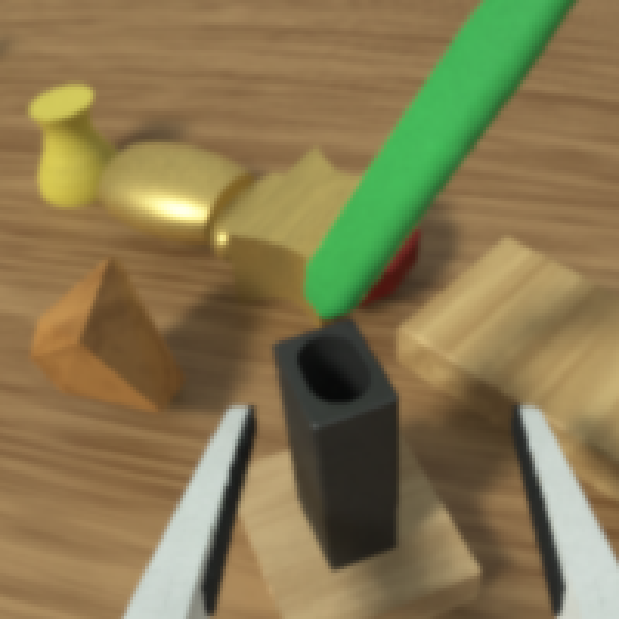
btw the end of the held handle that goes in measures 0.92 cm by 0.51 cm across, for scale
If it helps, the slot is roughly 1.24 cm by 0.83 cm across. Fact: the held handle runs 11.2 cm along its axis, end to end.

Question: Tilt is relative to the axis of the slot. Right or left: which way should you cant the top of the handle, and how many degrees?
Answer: Left, 29 degrees
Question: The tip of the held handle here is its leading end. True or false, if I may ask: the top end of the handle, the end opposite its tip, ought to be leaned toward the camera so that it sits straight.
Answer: False
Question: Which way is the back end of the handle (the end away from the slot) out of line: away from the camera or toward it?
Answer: Toward it
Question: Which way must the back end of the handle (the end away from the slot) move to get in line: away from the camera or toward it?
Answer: Away from the camera
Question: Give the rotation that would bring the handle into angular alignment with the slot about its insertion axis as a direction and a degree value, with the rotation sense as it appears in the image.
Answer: clockwise 17 deg
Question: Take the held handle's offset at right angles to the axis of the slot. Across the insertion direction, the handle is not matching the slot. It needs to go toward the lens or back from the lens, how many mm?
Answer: Toward the lens, 8.4 mm.
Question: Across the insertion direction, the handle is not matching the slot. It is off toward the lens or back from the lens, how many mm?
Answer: Back from the lens, 8.4 mm.
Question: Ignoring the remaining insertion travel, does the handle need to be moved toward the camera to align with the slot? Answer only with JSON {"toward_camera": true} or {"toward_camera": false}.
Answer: {"toward_camera": true}
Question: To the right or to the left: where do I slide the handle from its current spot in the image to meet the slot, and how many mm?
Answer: To the right, 1.1 mm
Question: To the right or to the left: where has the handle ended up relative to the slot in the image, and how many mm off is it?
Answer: To the left, 1.1 mm
